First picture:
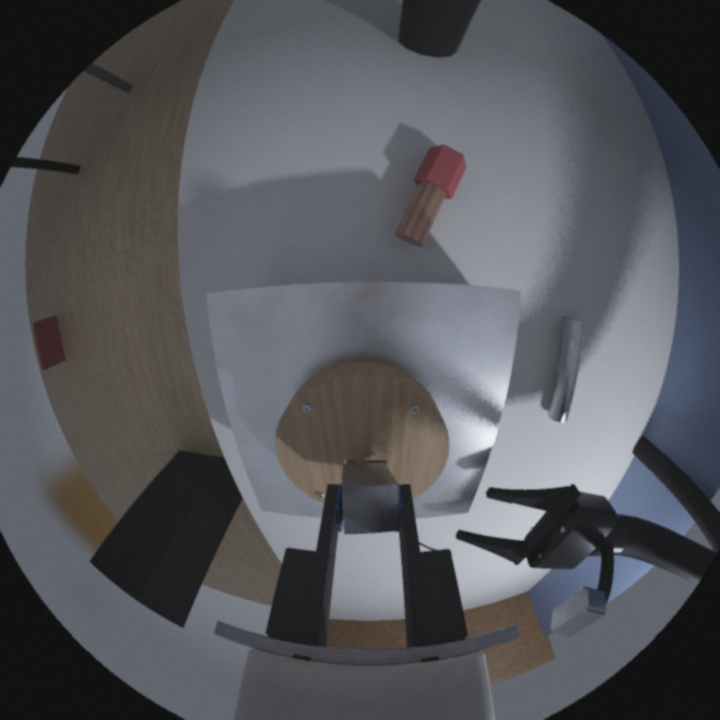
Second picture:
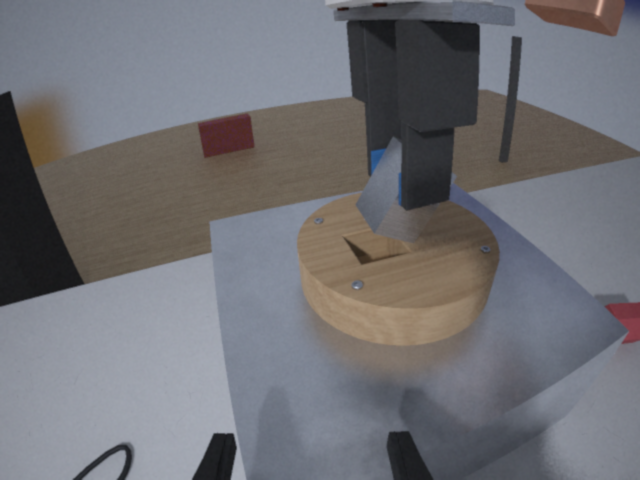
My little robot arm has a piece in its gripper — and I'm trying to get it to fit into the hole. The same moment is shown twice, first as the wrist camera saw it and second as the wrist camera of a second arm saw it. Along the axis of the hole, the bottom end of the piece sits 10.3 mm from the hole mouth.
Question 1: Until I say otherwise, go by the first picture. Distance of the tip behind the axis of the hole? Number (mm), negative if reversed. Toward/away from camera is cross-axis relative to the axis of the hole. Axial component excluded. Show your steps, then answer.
The first picture: tip at [364, 482], hole at [364, 475]
The second picture: tip at [384, 223], hole at [375, 243]
Let g be the gap along the axis, d the offset away from the first picture's camera, and s the offset to the right in the first picture
s ≈ -0.1 mm
In the first picture it looks 4.4 mm out along the axis: 0.71 g + 0.71 d = 4.4
In the second picture it looks 9.5 mm out along the axis: 0.82 g - 0.23 d - 0.52 s = 9.5
Solving: g = 10.4 mm, d = -4.2 mm
So: -4.2

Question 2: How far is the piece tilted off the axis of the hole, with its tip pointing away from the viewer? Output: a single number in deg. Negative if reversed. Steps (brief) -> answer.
If it were straight, the piece would be seen about 47° from end-on
It's seen about 20° from end-on
Its back end leans 47 - 20 = 27° toward the viewer, so its tip points away from the viewer
So: 27
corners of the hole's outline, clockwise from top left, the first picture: [343, 460], [386, 460], [384, 488], [345, 488]
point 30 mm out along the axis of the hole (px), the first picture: [363, 513]
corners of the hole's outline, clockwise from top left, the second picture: [343, 235], [387, 225], [410, 251], [362, 263]
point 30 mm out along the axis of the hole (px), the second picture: [377, 188]
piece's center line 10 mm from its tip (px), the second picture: [394, 207]
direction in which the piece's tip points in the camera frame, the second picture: [-0.41, 0.77, 0.49]
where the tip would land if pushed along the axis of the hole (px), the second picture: [383, 241]
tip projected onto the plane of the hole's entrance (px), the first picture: [364, 470]
